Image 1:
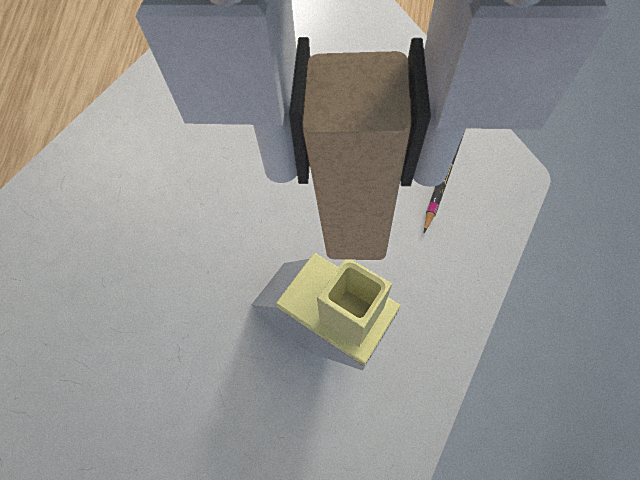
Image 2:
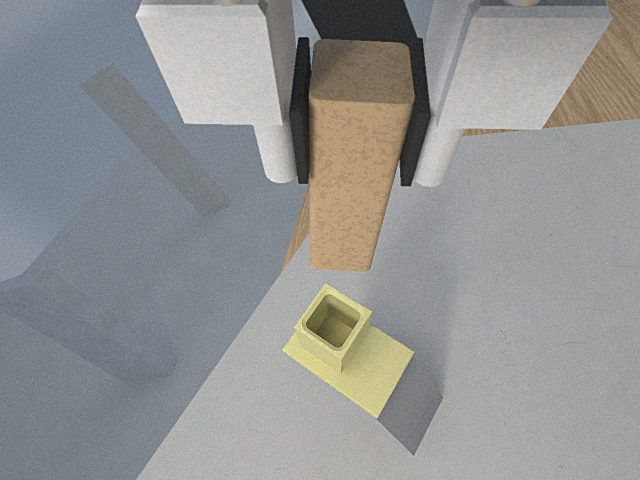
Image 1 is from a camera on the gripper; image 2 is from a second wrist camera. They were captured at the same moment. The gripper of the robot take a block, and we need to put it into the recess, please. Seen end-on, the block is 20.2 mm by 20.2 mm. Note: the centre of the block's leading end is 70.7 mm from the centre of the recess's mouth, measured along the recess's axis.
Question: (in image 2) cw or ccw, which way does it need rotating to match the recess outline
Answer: cw

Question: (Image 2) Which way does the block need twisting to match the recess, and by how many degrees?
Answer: Clockwise, 31°

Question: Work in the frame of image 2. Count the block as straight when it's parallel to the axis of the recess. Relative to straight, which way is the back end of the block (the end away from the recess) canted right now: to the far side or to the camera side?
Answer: Far side

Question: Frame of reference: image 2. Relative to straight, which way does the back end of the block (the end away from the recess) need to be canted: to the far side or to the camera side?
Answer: Camera side

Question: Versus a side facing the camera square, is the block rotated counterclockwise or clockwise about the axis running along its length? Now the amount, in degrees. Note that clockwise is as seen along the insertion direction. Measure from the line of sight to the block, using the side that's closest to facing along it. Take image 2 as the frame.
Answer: 4° counterclockwise

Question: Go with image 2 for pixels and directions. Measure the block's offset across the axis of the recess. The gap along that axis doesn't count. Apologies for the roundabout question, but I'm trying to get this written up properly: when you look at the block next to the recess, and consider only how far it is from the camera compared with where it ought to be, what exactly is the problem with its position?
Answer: It's too far from the camera

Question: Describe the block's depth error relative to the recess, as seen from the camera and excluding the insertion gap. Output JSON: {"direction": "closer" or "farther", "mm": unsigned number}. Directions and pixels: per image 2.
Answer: {"direction": "farther", "mm": 5.0}
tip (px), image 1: (356, 232)
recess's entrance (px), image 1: (354, 290)
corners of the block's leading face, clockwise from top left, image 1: (328, 206), (385, 206), (386, 260), (326, 259)
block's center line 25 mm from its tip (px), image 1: (356, 197)
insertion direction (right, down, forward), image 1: [0.03, 0.47, 0.88]
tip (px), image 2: (340, 244)
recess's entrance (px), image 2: (333, 318)
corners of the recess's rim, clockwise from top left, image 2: (327, 290), (363, 313), (339, 349), (303, 324)
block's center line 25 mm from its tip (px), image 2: (346, 199)
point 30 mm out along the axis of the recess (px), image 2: (333, 298)
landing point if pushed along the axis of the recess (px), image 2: (338, 309)
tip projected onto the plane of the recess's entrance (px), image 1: (349, 300)

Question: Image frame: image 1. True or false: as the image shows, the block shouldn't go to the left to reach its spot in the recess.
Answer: True

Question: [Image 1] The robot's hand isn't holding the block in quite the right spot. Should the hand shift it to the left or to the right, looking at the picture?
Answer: It should shift it to the right.
